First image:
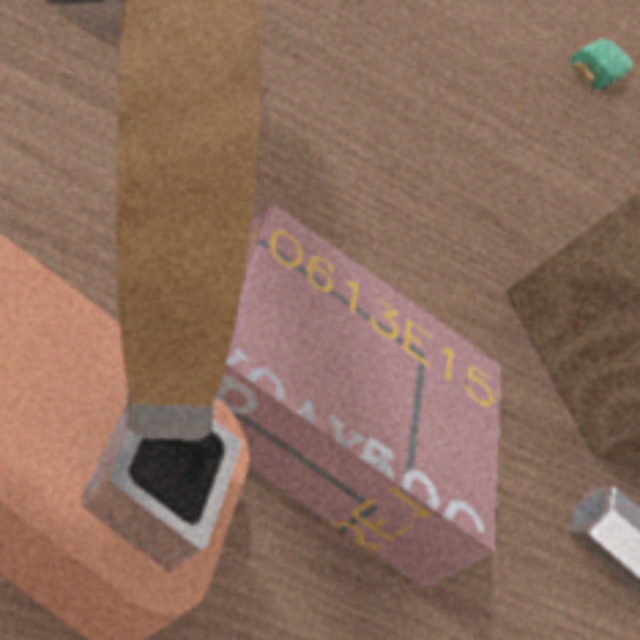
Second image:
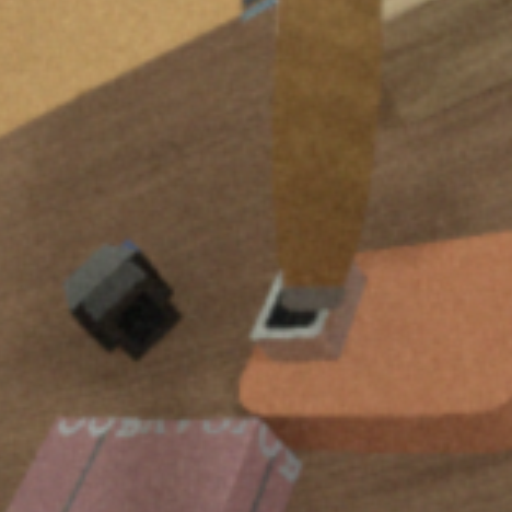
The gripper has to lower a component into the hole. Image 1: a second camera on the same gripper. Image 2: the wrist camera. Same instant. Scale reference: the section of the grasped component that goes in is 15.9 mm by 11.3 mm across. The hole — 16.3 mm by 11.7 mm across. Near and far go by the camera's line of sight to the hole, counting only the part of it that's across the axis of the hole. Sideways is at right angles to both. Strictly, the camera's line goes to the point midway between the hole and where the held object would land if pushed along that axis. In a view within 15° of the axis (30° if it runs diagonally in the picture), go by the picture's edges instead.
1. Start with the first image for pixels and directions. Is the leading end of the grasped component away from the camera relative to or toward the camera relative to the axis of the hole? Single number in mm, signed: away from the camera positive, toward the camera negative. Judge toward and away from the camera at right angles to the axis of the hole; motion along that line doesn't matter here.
-0.2
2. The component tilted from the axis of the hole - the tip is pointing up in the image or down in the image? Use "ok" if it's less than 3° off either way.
Down
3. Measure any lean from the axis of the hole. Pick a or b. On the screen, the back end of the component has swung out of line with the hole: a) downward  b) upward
b
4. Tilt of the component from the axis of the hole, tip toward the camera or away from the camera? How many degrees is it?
Away, 15°
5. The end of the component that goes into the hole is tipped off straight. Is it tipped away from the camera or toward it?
away
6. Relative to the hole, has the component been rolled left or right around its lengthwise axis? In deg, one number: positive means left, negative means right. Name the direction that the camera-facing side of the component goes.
-19
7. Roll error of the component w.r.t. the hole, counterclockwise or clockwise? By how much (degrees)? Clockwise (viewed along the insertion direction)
Counterclockwise, 19°
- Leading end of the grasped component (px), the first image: (168, 397)
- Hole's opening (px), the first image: (178, 459)
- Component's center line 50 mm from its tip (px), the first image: (183, 92)
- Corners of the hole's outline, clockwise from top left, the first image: (163, 394), (227, 443), (196, 529), (126, 476)
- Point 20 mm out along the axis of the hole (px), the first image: (264, 389)
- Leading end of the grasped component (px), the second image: (311, 280)
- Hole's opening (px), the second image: (300, 295)
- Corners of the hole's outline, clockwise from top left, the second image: (290, 266), (338, 260), (312, 326), (262, 329)
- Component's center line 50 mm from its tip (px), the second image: (324, 54)
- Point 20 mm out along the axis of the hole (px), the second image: (248, 225)
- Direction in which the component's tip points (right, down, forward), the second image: [0.02, 0.80, 0.60]
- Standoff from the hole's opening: 6.2 mm
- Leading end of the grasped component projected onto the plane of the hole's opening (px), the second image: (326, 301)
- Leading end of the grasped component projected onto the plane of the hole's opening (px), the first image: (144, 419)
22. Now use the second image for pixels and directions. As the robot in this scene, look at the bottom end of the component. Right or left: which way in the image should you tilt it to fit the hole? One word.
right
